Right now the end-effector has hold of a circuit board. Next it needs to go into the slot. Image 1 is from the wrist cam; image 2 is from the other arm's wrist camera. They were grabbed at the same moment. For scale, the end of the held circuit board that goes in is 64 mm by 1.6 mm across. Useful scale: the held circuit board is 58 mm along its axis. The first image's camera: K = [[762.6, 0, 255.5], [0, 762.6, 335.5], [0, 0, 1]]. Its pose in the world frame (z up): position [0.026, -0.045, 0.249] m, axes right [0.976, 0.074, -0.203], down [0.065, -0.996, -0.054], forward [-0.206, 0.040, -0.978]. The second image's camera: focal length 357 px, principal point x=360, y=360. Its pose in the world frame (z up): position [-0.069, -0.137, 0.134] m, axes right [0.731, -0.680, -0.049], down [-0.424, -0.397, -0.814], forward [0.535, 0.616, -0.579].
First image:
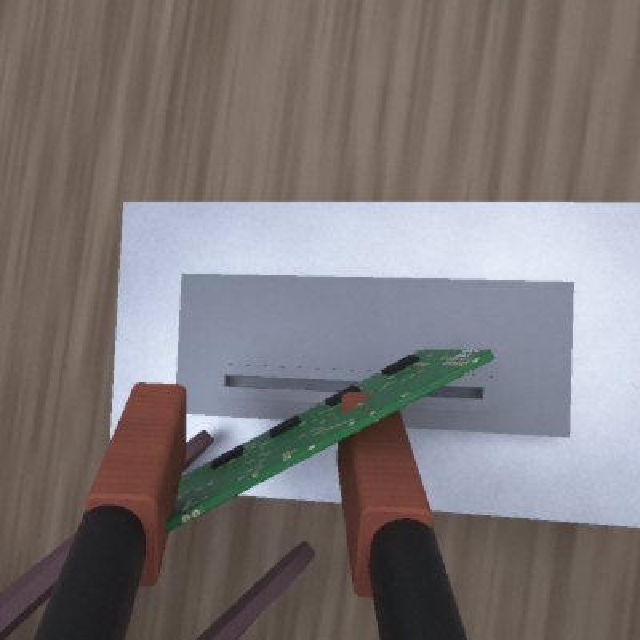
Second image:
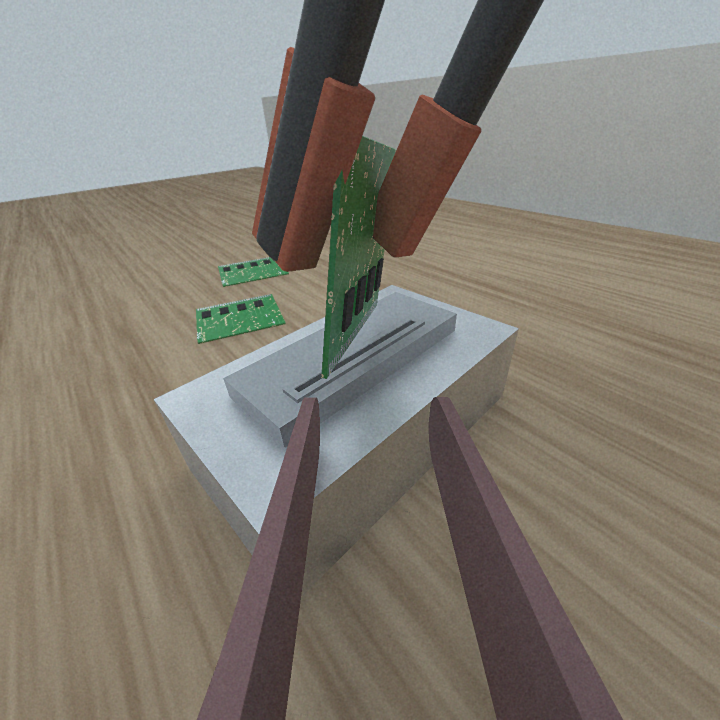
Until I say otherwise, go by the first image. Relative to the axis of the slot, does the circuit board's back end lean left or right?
right

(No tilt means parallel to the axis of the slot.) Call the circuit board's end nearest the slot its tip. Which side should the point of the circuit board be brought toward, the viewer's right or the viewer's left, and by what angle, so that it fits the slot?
The viewer's right, 10.9°

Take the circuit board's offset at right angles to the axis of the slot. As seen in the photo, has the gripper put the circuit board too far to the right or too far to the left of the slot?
It has put it too far to the left.

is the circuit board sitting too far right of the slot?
no

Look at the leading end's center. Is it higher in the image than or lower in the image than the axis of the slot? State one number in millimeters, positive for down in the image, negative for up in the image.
6.8

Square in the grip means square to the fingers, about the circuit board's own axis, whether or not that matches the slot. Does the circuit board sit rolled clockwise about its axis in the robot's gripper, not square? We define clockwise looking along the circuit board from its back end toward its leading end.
no

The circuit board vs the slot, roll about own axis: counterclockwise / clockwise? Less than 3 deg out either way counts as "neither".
counterclockwise

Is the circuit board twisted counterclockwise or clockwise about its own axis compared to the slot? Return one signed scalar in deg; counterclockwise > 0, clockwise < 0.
30.6

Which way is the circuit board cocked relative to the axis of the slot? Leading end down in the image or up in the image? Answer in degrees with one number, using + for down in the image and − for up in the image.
-2.0

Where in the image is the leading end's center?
x=300, y=416

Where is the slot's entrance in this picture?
x=349, y=387

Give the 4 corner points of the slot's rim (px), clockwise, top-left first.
x=225, y=375, x=481, y=388, x=481, y=399, x=225, y=385

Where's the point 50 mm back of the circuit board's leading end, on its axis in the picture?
x=314, y=441

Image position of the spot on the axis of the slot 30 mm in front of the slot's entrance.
x=337, y=388

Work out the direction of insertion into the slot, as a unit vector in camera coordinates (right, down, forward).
[0.20, 0.05, 0.98]

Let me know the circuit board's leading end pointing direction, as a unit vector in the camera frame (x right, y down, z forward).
[0.01, 0.02, 1.00]

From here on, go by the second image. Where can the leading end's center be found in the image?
x=355, y=334

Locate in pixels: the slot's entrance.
x=362, y=351

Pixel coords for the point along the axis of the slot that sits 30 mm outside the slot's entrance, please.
x=358, y=280

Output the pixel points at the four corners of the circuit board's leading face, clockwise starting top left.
x=372, y=306, x=376, y=306, x=328, y=377, x=322, y=376

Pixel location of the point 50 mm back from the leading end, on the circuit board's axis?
x=372, y=173

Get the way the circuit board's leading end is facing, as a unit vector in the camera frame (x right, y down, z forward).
[-0.11, 0.87, 0.48]

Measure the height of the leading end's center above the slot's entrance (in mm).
15.3 mm

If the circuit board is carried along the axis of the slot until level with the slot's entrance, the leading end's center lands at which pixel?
x=357, y=369

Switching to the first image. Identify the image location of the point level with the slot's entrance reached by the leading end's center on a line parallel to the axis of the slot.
x=309, y=413
